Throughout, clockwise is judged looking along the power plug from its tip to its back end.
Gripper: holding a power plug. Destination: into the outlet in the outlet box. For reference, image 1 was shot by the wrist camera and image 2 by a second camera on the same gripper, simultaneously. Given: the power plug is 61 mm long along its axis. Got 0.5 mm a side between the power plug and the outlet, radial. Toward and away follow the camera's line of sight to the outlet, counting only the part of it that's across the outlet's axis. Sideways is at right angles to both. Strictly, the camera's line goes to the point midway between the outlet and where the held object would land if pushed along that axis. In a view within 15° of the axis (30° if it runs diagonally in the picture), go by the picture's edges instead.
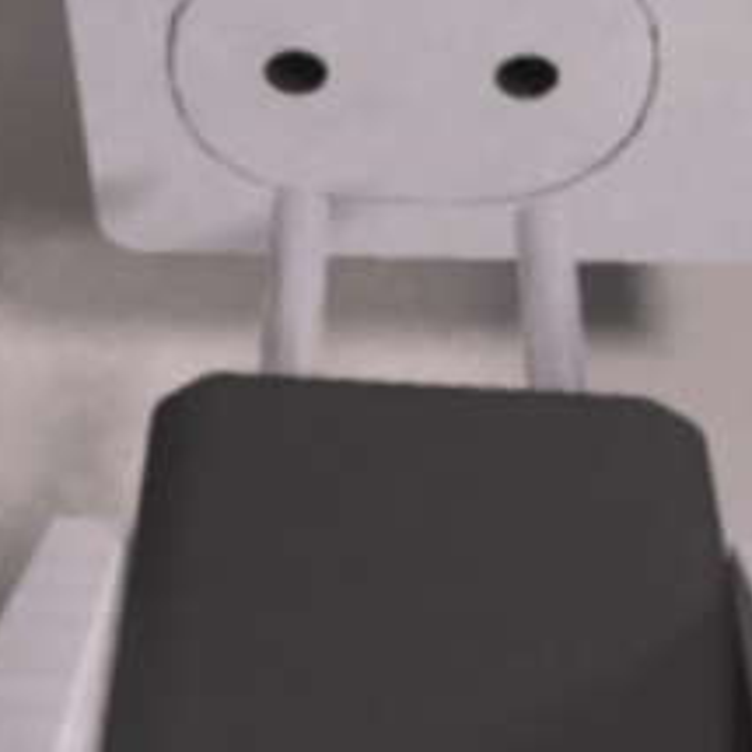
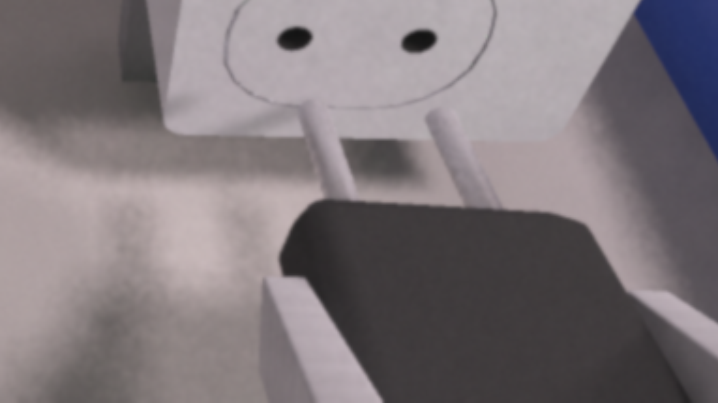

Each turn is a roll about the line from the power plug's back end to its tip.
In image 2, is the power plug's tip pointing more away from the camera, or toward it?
Away
